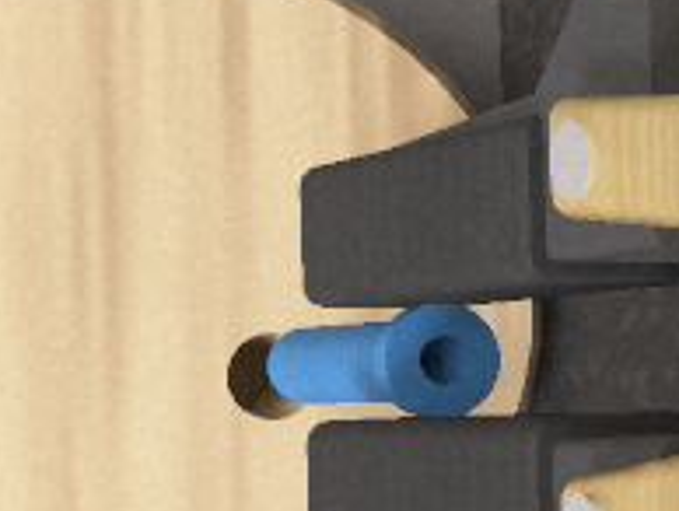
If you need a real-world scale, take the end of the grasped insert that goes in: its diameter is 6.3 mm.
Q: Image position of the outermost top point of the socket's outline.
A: (271, 332)
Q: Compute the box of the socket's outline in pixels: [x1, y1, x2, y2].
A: [227, 332, 319, 419]
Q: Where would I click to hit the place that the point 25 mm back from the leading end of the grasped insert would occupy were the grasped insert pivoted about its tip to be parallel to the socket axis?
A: (443, 356)
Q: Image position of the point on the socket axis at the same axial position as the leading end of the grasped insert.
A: (308, 374)
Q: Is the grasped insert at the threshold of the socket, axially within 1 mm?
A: No
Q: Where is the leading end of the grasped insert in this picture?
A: (308, 365)
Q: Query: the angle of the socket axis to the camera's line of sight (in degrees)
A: 20°
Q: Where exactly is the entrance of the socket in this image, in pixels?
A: (273, 376)
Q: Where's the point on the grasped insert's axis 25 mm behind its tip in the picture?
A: (441, 360)
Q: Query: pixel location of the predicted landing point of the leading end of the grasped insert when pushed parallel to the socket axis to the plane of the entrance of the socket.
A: (274, 367)
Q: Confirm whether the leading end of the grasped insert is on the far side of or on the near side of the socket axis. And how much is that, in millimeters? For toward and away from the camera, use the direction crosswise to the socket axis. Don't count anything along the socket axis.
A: Far side, 0.1 mm
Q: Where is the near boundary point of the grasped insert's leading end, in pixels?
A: (267, 367)
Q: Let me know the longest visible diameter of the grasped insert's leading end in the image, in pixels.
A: 80 px
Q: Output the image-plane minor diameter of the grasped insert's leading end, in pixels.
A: 76 px
